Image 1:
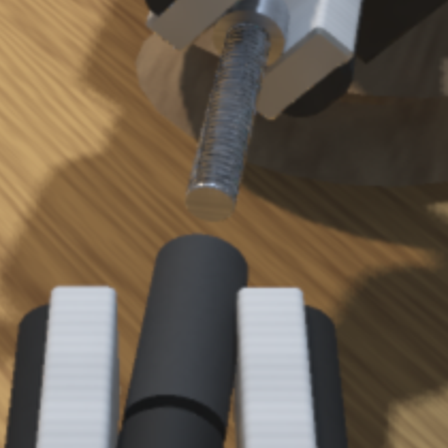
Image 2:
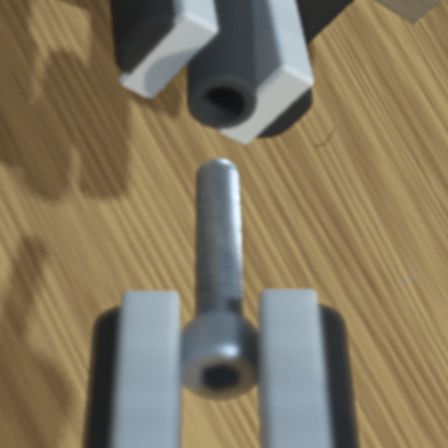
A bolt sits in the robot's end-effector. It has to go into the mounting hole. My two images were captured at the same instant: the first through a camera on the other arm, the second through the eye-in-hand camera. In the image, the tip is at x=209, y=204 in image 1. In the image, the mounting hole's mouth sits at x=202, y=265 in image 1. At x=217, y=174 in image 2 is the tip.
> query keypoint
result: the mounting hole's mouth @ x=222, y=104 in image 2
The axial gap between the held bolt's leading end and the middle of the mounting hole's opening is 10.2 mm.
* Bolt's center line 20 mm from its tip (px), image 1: x=240, y=72
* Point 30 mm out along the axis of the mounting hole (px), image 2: x=226, y=297
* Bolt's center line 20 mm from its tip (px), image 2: x=218, y=299
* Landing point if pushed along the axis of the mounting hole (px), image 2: x=216, y=115
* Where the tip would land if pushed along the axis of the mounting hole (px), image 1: x=196, y=279
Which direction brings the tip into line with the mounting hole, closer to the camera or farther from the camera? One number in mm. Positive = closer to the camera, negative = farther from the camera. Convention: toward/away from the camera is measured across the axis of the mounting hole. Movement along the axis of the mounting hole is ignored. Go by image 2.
+1.7
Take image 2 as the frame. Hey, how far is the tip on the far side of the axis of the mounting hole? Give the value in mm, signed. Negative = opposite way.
+1.7
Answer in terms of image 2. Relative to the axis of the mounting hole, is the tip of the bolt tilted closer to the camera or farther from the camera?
Farther
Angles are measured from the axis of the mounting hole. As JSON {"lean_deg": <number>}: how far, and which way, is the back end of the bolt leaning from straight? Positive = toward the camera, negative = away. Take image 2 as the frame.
{"lean_deg": 4}
